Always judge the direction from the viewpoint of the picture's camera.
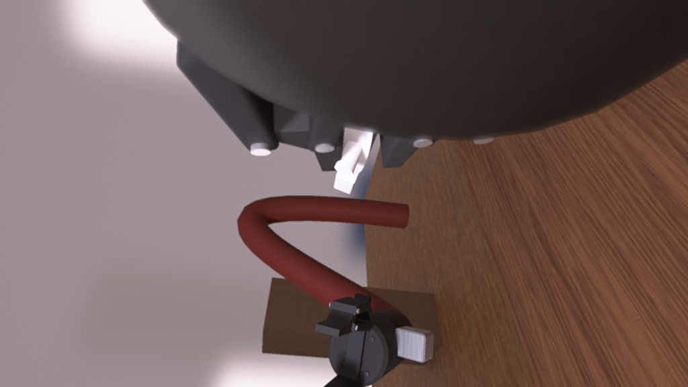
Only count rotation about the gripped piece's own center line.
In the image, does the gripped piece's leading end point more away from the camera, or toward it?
away

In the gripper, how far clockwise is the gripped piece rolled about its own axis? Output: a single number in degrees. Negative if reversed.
26
